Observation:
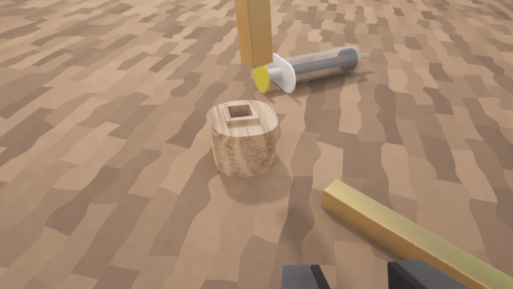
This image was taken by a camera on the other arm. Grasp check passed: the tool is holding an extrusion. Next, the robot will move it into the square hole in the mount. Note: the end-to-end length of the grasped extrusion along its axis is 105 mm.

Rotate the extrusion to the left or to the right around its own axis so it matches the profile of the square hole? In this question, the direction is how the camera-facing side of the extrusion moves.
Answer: left
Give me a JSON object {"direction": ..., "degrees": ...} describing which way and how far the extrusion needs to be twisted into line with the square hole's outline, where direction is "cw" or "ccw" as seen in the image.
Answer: {"direction": "cw", "degrees": 20.3}
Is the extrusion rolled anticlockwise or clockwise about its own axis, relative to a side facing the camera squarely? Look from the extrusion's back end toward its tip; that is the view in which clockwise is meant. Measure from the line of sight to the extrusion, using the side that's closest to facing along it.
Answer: anticlockwise
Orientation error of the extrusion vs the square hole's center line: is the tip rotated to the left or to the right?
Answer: right
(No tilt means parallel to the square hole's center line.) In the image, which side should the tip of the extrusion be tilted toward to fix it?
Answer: Left
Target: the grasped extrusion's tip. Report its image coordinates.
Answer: [256, 61]
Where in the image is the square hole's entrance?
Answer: [240, 110]
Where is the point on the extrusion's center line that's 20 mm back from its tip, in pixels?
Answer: [252, 11]
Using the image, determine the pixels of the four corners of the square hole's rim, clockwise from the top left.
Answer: [227, 106], [248, 104], [253, 115], [230, 117]
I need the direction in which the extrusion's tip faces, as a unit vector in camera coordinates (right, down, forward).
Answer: [0.08, 0.80, 0.59]
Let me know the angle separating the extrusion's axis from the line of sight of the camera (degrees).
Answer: 68.3°
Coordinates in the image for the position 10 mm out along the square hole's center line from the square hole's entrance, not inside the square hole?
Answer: [239, 91]
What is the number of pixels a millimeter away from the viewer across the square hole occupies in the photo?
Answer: 1.1
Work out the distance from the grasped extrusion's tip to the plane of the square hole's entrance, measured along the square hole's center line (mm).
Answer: 25 mm
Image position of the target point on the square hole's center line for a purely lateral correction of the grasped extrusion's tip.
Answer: [239, 59]
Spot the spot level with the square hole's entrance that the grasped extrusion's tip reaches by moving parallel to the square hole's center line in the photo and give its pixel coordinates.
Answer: [255, 114]
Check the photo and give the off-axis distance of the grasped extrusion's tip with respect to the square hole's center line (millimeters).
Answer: 8 mm
